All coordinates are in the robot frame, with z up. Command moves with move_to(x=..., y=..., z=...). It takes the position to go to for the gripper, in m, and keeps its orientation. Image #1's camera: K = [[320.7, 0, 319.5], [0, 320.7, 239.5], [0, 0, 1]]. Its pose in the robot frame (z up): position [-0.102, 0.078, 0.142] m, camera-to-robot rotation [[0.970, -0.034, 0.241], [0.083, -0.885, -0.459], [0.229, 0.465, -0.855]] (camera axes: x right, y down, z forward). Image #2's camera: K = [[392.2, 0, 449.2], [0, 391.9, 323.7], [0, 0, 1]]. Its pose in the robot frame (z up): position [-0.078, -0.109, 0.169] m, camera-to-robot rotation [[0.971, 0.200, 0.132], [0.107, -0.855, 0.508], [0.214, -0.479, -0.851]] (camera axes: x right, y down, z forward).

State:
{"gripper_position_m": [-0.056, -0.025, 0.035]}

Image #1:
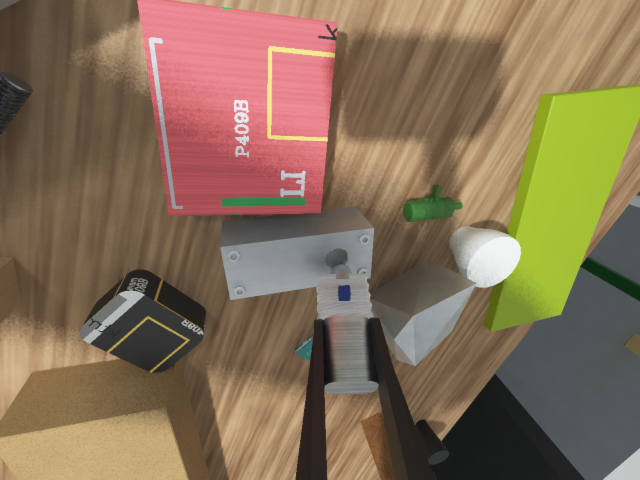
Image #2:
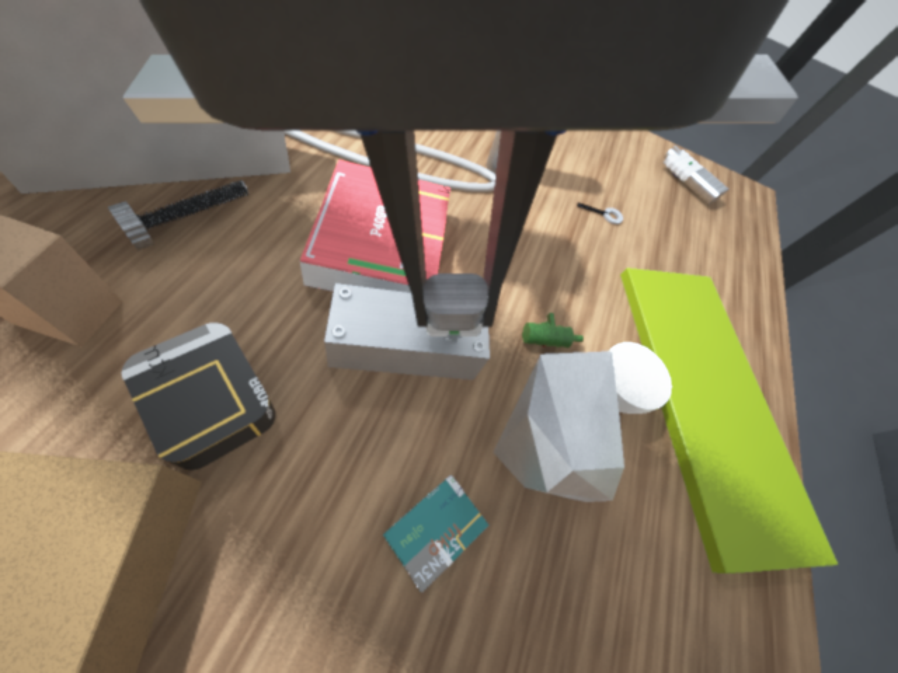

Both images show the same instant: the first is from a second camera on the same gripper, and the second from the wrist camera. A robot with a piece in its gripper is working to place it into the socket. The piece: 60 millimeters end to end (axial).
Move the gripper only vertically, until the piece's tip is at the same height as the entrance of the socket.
move_to(x=-0.056, y=-0.025, z=0.030)
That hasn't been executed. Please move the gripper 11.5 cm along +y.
move_to(x=-0.056, y=0.090, z=0.035)
